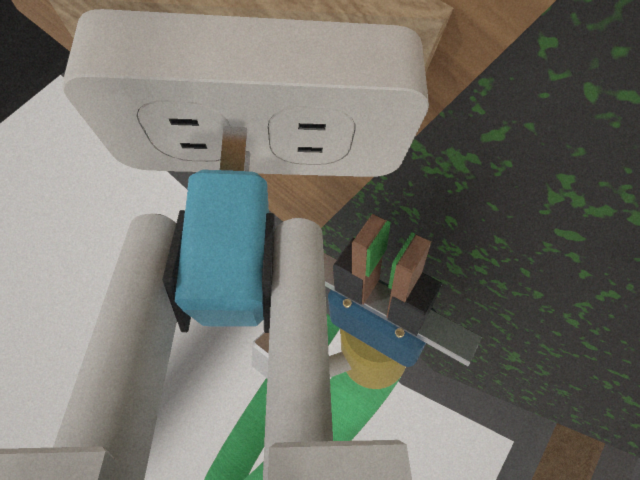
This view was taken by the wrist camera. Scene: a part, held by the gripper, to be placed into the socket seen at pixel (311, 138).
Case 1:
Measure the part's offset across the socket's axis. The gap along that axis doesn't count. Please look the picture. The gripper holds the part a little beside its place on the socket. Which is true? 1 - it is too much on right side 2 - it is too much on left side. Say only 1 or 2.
2
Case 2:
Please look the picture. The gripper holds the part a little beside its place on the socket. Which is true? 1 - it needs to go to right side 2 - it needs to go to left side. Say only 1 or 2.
1
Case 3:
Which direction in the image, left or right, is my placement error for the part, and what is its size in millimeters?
Left, 21.5 mm
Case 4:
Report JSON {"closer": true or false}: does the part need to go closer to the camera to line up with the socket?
{"closer": false}
